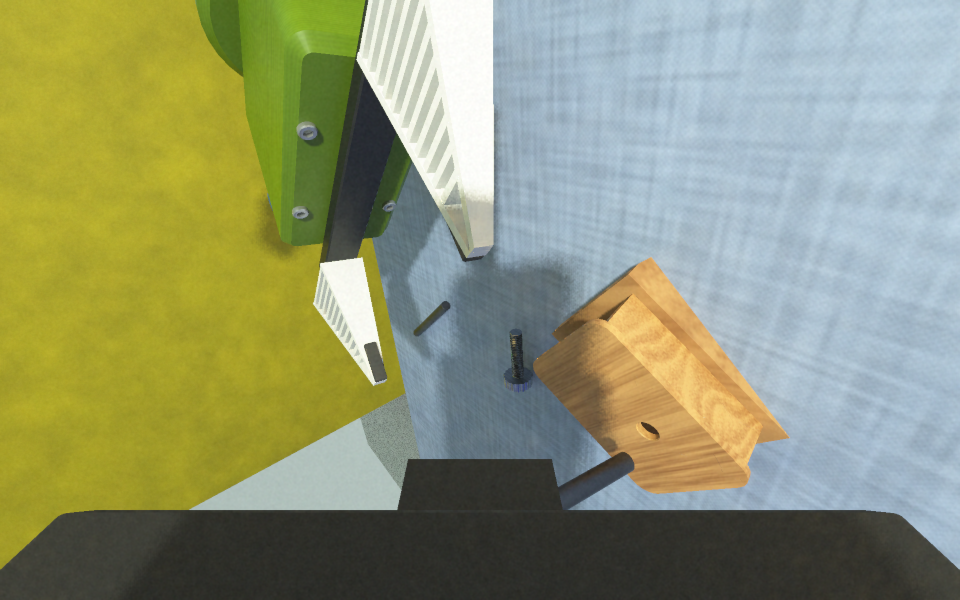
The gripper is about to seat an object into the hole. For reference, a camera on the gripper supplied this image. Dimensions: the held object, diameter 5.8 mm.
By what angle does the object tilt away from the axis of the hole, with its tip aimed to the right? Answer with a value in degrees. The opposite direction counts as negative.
19
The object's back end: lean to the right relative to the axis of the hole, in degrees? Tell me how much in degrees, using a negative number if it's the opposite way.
-19
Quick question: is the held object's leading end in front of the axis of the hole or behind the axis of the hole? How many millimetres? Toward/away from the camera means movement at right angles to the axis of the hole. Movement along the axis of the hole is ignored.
1.5 mm behind
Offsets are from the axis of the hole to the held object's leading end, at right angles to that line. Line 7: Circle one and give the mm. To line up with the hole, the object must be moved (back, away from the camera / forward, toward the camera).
Forward, toward the camera, 1.5 mm
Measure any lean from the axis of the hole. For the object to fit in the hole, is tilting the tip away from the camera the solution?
No
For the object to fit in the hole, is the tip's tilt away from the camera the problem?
Yes
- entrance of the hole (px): [647, 431]
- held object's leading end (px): [627, 461]
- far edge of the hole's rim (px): [644, 436]
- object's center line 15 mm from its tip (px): [590, 482]
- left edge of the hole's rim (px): [637, 424]
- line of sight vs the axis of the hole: 55 deg
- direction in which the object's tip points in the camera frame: [0.85, -0.20, 0.48]
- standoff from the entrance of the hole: 11.7 mm
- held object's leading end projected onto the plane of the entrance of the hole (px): [645, 433]
